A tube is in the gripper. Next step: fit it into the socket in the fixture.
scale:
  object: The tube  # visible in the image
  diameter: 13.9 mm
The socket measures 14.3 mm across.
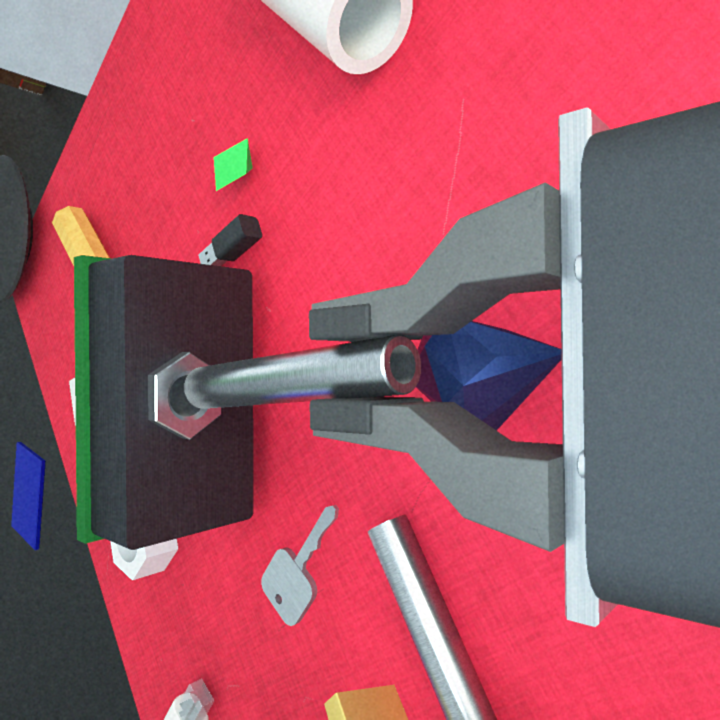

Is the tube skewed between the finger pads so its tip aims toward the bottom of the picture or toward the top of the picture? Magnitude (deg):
4° down
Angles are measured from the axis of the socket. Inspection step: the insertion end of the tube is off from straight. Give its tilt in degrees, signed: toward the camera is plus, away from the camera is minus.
-5°
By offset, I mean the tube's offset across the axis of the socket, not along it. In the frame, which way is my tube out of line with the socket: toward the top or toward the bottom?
top
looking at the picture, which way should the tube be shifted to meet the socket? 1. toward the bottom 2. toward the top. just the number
1
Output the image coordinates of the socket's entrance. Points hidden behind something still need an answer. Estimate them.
[190, 395]
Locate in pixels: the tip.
[203, 387]
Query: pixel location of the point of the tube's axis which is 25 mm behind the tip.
[245, 382]
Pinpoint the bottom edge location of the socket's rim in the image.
[188, 416]
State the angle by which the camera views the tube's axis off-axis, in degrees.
30
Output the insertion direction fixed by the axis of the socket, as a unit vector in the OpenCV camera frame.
[-0.75, -0.01, 0.66]
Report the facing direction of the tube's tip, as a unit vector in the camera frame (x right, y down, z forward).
[-0.70, 0.09, 0.71]
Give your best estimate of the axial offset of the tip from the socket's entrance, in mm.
7.5
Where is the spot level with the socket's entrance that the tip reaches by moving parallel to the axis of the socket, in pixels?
[190, 386]
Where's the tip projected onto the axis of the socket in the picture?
[203, 397]
